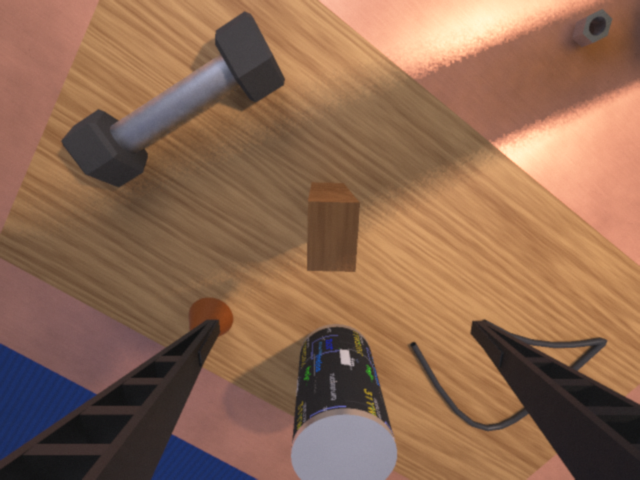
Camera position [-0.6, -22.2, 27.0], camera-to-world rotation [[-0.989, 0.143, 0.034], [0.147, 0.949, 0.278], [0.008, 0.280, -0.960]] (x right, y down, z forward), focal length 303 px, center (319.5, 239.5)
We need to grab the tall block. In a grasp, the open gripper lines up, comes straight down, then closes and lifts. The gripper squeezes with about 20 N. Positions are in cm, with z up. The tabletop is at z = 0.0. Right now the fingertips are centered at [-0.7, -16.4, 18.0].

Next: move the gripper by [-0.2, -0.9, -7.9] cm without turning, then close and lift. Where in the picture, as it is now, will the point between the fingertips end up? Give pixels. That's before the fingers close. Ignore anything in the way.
[334, 236]

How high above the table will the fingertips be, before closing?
10.1 cm

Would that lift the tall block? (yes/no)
yes

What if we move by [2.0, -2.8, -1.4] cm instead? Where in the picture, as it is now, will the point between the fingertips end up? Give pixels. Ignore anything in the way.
[277, 245]

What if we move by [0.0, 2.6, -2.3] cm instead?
[348, 349]

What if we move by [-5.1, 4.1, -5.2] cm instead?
[441, 326]

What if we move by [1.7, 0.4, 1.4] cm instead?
[295, 369]

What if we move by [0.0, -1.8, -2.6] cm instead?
[334, 252]

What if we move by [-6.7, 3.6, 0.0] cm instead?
[541, 388]

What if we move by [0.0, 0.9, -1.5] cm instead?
[345, 324]

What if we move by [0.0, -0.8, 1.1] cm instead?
[345, 321]
